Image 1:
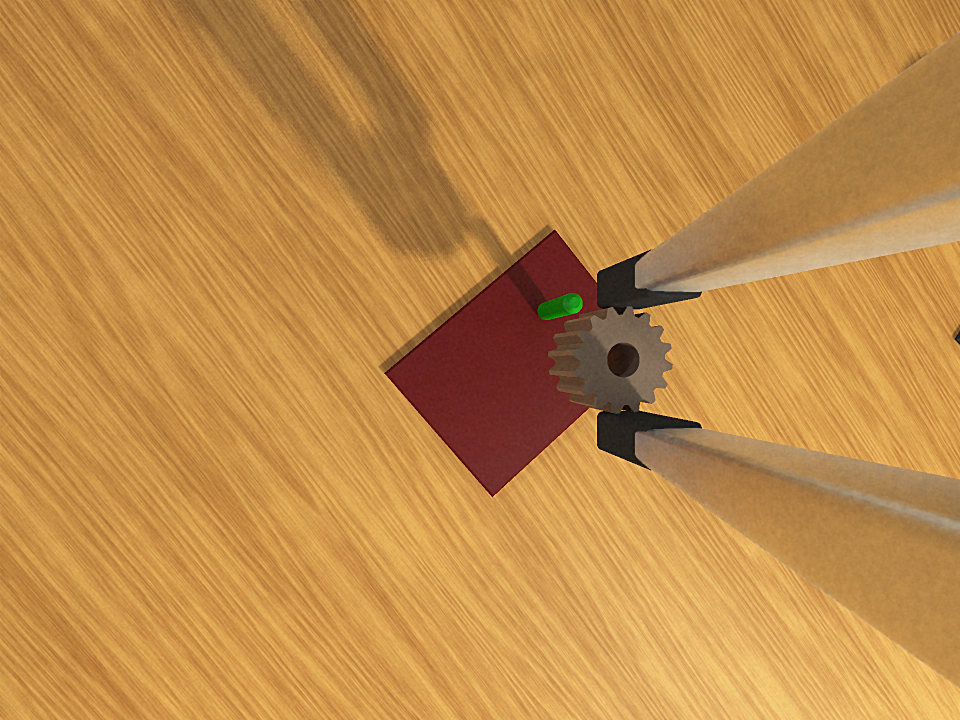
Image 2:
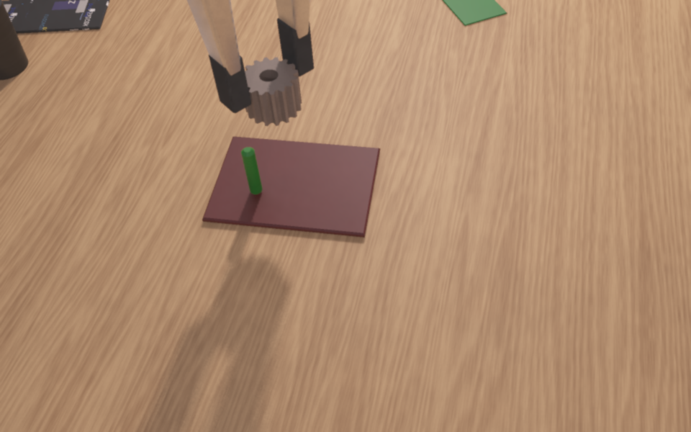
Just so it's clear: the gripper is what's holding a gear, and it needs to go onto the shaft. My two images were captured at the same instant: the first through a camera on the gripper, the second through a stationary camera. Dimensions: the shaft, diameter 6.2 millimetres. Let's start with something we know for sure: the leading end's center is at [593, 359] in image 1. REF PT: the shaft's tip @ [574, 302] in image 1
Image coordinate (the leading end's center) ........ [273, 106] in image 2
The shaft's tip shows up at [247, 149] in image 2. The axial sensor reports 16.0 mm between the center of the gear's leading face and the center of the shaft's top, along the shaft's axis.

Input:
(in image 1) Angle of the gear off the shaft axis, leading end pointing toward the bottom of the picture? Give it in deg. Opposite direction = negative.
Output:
0
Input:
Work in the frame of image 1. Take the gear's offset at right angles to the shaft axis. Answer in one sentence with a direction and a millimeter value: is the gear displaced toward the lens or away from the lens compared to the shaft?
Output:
It is displaced 3.5 mm toward the lens.
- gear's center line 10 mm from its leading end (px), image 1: [609, 359]
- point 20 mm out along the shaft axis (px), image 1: [602, 294]
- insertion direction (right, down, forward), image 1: [-0.18, 0.00, 0.98]
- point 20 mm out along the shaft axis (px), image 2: [240, 116]
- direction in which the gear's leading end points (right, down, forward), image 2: [0.04, 0.63, 0.77]
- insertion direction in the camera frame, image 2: [0.04, 0.63, 0.77]
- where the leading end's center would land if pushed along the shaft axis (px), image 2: [278, 132]
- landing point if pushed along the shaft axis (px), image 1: [571, 359]
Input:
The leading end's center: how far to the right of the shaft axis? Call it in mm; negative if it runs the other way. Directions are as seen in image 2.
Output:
15.3
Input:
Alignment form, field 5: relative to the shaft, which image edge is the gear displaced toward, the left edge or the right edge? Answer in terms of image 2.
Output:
Right edge
